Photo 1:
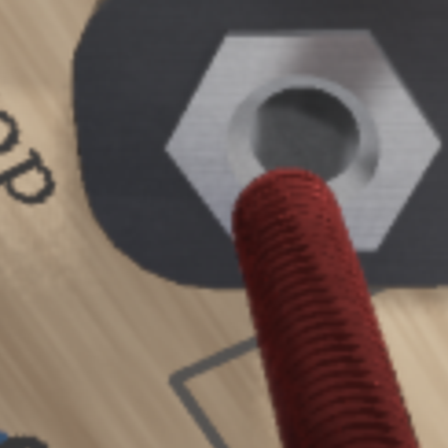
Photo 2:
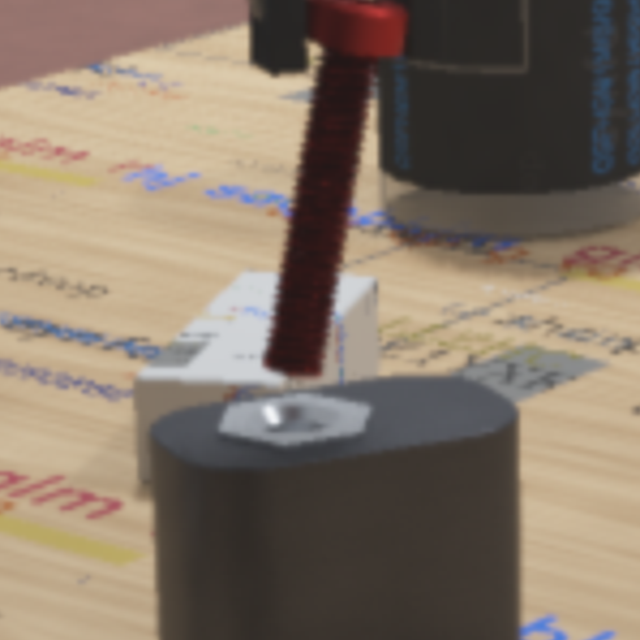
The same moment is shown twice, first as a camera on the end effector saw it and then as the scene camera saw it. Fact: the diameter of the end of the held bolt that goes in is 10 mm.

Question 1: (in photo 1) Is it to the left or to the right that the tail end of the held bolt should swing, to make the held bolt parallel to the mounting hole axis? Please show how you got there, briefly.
Leading end at (284, 214)
30 mm back along its center line: (339, 407)
If it were straight, that would be at (253, 409)
The difference has a component of 84.7 px to the right
At about 13.23 px/mm, that's 84.7 / 13.23 = 6.4 mm
Its tail end leans asin(6.4 / 30) = 12° that way, so its leading end points to the left
Answer: left
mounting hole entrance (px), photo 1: (302, 146)
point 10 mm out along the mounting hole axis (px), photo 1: (295, 198)
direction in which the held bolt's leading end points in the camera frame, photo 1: [-0.20, -0.45, 0.87]
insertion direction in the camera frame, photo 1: [0.01, -0.45, 0.89]
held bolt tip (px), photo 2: (292, 370)
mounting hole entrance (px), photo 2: (294, 418)
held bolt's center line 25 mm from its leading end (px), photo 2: (320, 210)
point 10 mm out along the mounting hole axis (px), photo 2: (292, 355)
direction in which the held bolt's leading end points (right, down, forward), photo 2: [-0.17, 0.95, 0.26]
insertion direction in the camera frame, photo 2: [0.04, 0.94, 0.33]
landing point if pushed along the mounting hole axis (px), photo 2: (293, 423)
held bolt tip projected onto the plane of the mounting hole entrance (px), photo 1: (291, 169)
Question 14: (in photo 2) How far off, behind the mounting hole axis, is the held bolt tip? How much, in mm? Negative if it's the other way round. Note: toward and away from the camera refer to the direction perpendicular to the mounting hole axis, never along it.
-2.7
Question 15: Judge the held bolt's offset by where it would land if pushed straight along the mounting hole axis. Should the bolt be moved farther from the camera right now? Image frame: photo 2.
Yes
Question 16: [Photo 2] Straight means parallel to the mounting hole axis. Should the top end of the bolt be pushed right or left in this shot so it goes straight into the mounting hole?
Left.
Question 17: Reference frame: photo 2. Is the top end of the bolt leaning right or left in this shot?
Right.
